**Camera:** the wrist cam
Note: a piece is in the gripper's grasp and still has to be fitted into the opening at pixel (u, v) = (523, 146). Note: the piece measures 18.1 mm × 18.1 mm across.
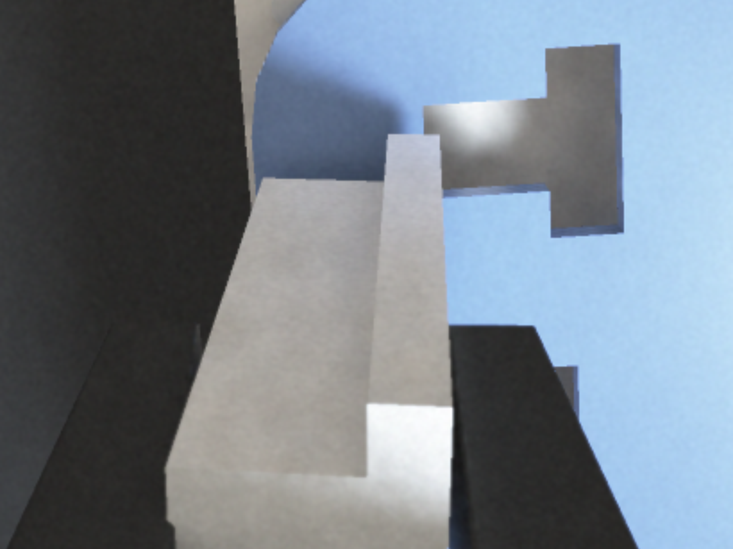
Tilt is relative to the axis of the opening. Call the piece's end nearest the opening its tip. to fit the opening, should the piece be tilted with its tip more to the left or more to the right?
left

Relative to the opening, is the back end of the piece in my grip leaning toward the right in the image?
No

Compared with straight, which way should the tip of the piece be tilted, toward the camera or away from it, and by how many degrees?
Away from the camera, 2°

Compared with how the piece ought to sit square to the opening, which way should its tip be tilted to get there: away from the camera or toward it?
Away from the camera

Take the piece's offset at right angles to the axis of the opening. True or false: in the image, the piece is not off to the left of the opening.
False

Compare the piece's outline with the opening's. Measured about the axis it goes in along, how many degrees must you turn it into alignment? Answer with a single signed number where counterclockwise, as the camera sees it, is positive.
+4 degrees

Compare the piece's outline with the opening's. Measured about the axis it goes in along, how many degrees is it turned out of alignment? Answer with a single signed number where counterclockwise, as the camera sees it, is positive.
-4 degrees

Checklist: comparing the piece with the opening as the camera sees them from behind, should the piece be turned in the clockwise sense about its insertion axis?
No
